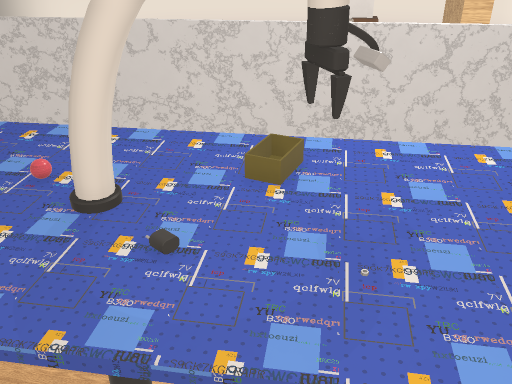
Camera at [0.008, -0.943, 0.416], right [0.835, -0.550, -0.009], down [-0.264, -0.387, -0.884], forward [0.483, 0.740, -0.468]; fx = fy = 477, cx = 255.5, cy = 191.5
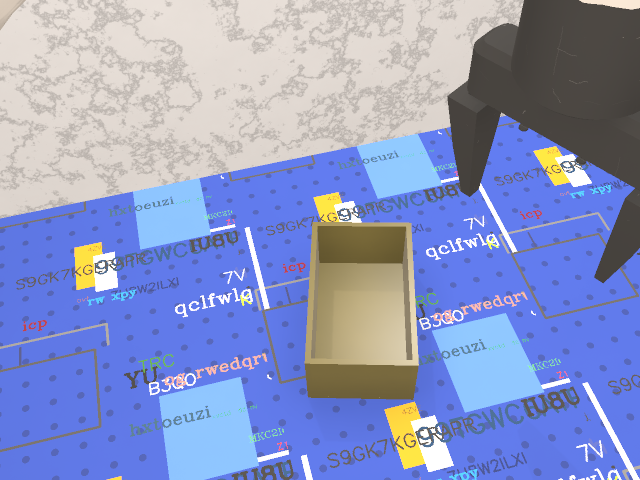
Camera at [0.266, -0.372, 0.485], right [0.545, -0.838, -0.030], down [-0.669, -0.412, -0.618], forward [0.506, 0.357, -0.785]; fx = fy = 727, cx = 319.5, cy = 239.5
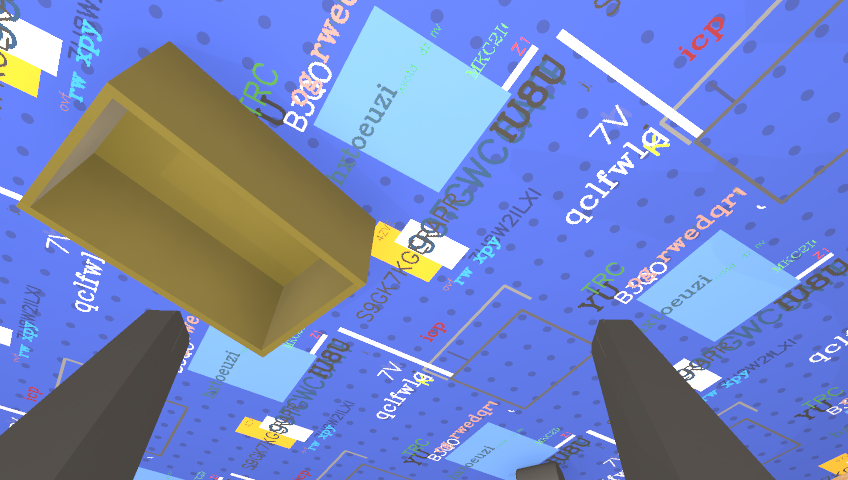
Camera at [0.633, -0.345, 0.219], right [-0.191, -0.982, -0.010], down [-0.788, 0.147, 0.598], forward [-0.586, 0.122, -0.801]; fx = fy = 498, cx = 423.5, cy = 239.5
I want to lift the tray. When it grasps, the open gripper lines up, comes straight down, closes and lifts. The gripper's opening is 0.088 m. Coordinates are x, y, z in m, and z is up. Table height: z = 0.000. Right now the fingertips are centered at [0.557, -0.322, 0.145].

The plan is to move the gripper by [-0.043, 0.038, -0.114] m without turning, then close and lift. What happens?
It's held firmly, and lifts cleanly.
